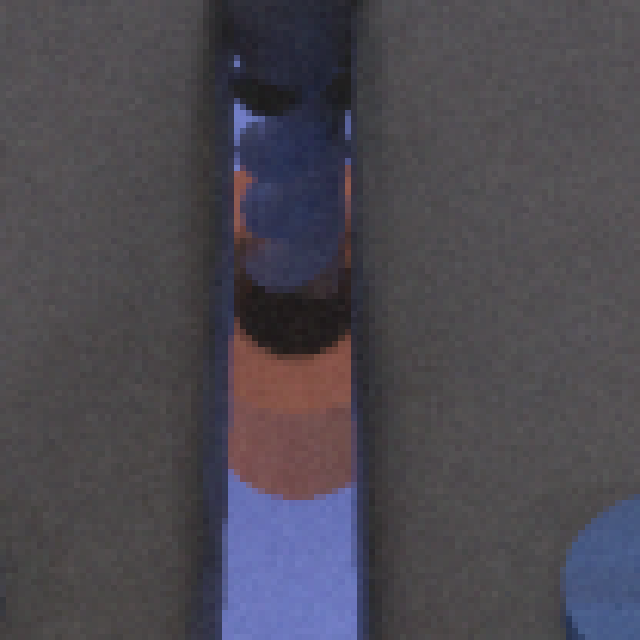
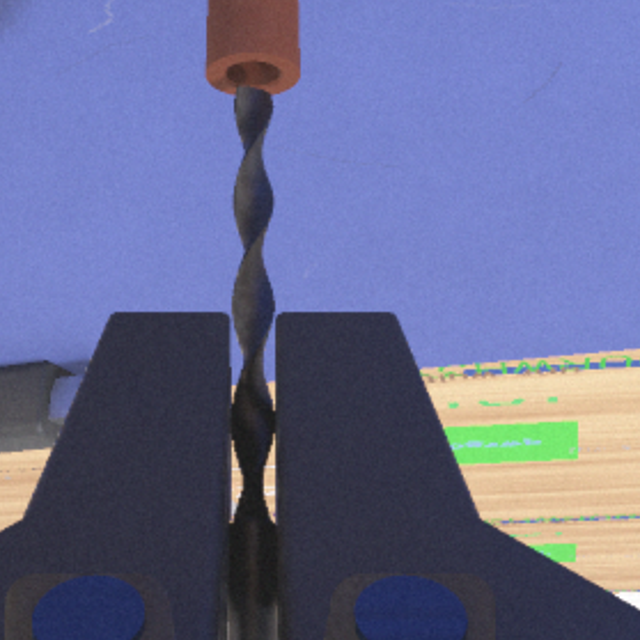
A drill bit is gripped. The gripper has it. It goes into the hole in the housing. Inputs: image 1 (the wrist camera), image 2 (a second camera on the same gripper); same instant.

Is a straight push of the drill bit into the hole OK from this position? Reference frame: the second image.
Yes. It's lined up and straight, so slide it straight in.

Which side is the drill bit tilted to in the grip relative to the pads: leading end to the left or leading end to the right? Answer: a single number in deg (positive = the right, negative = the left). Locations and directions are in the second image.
0.0

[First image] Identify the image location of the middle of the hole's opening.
(296, 280)

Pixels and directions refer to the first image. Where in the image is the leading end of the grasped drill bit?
(294, 264)

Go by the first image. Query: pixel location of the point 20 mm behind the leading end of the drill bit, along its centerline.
(291, 117)

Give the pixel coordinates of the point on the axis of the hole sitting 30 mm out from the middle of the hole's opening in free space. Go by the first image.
(291, 43)

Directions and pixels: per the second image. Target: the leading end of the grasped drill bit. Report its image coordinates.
(253, 91)

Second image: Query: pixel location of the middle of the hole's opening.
(252, 75)

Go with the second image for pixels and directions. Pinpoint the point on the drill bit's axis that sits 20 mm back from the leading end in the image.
(253, 360)

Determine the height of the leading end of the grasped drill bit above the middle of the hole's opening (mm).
1.3

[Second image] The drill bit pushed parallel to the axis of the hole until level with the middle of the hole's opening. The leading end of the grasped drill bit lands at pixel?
(253, 77)

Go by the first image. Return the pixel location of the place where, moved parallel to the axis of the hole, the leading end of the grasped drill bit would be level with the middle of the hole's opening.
(294, 272)

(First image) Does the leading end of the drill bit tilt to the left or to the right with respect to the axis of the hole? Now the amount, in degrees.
0.1 deg left
